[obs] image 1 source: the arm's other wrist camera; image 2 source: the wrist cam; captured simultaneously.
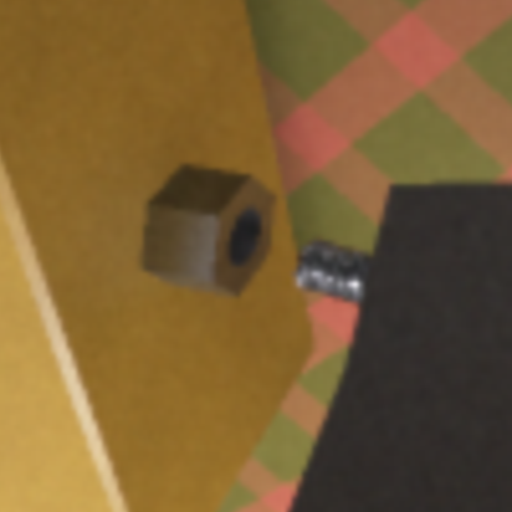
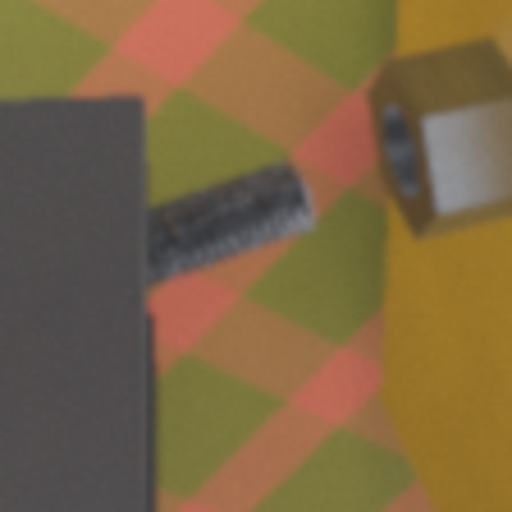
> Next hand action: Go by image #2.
Tilt the grasped bolt's rear end 6 deg toward the top of the picture and 4 deg away from the viewer, pivoting on its tip. Move the grasped bolt 1.4 mm toward the top of the picture and 1.5 mm away from the viewer. Then guide it straight in.
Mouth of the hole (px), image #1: (245, 236)
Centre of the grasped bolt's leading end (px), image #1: (309, 263)
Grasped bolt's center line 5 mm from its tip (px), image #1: (346, 273)
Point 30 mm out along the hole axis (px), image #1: (479, 280)
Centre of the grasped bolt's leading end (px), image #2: (298, 194)
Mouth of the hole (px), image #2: (400, 150)
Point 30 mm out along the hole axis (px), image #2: (40, 236)
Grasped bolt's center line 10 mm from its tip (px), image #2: (182, 236)
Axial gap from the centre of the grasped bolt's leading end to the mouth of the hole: 9.7 mm
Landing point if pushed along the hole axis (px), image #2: (411, 167)
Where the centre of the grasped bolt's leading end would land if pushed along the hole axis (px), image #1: (236, 249)
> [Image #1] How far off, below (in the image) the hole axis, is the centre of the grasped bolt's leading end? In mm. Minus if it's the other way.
+1.6
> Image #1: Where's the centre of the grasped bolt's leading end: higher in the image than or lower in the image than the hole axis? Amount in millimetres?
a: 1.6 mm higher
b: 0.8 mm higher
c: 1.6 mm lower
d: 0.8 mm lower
c
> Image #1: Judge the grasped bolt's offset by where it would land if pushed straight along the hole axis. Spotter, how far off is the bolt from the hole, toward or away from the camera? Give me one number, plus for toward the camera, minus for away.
+1.3 mm
